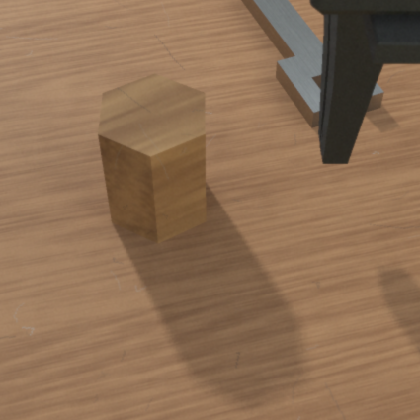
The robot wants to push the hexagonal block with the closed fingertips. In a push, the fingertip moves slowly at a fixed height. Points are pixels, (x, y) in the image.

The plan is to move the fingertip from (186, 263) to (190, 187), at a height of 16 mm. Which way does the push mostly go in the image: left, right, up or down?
up

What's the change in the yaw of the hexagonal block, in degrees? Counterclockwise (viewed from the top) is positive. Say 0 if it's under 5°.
26
